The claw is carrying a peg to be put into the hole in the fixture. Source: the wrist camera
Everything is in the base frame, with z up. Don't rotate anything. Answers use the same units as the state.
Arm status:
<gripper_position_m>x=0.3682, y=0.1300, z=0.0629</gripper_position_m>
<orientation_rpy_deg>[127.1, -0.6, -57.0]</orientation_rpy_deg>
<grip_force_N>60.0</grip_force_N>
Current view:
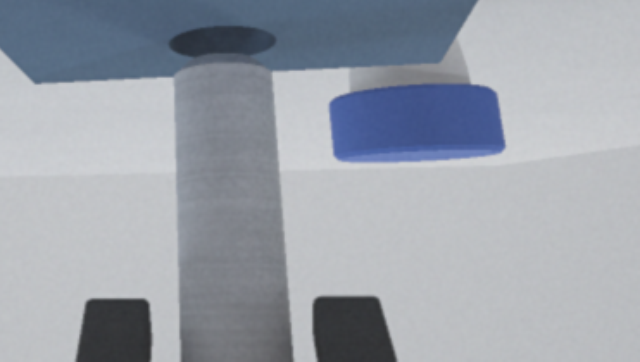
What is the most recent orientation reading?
[127.1, -0.6, -57.0]
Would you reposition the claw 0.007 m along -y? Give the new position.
x=0.3682, y=0.1230, z=0.0629
